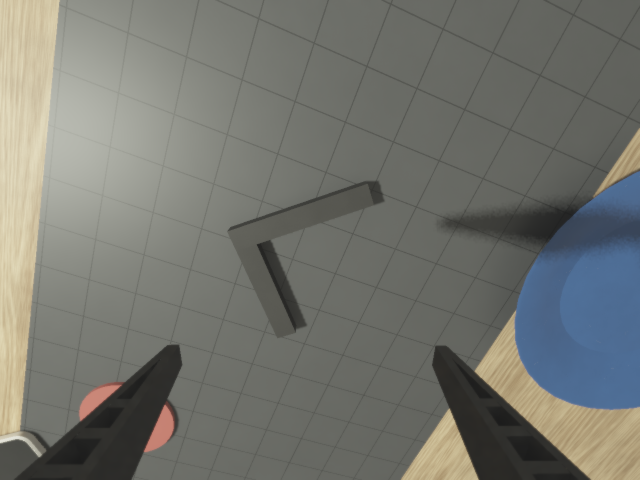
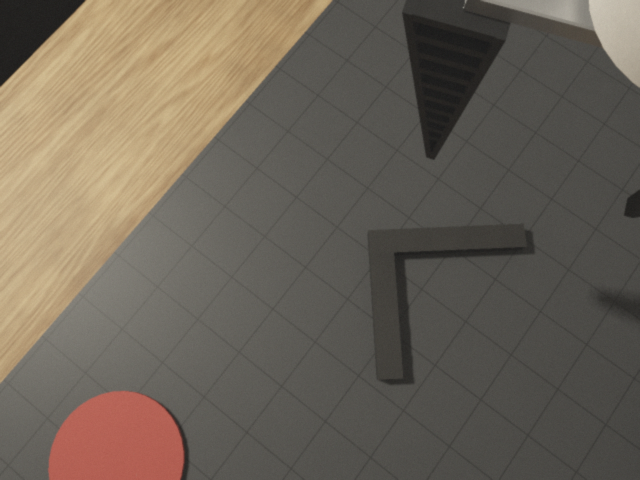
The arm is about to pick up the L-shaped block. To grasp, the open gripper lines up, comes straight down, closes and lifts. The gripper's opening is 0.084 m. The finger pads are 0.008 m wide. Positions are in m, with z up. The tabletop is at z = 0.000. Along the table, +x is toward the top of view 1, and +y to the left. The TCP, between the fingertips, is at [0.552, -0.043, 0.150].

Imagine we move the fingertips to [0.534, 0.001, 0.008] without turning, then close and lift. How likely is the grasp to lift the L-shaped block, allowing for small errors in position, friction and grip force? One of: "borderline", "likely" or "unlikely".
borderline

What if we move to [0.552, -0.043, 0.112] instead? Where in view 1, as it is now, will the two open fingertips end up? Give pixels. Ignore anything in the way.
[212, 296] and [404, 297]

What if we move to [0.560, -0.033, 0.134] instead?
[166, 309] and [395, 311]

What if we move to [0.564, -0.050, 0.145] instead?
[203, 316] and [454, 317]

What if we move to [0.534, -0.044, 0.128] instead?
[210, 355] and [412, 355]

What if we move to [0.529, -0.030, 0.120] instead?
[183, 352] and [374, 352]

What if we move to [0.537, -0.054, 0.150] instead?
[219, 390] and [459, 390]

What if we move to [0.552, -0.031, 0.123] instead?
[175, 310] and [382, 312]

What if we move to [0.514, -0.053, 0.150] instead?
[224, 438] and [448, 437]
